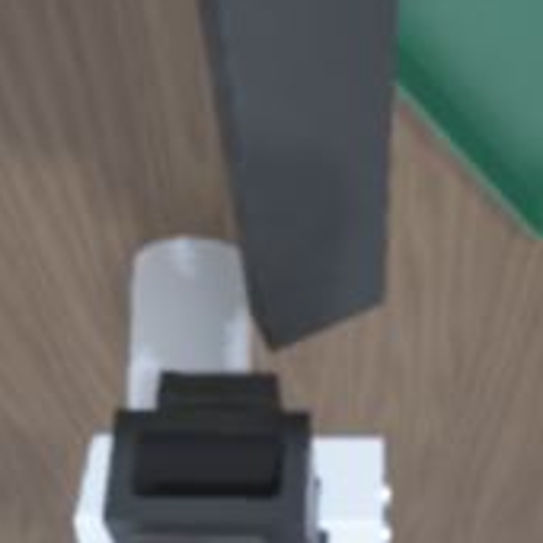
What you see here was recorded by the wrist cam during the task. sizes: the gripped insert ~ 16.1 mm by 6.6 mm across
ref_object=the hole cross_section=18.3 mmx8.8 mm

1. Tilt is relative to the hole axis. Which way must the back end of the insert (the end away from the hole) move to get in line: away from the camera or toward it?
Away from the camera
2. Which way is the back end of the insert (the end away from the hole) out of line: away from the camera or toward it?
Toward it
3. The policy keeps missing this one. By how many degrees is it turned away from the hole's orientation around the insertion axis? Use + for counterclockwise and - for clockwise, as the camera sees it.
27.7°
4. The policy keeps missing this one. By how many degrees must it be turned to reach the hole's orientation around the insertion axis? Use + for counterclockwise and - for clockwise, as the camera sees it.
-27.7°
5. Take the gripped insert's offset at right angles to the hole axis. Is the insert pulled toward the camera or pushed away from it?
pushed
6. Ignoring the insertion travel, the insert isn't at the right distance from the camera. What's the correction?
Bring it closer to the camera.
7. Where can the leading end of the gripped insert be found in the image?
(317, 307)
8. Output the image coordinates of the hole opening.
(208, 464)
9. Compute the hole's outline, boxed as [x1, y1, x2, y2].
[129, 430, 285, 499]
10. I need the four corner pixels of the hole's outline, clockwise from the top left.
(136, 430), (285, 433), (281, 499), (129, 497)
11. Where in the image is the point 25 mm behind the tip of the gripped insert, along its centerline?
(311, 203)
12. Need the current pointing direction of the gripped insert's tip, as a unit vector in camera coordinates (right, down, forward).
[-0.03, 0.43, 0.90]
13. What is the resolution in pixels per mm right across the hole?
8.3
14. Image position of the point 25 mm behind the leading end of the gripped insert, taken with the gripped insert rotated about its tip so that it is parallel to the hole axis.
(310, 193)
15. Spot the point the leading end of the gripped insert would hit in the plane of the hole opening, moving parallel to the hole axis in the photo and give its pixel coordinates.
(319, 330)
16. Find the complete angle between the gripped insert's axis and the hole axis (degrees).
3.2
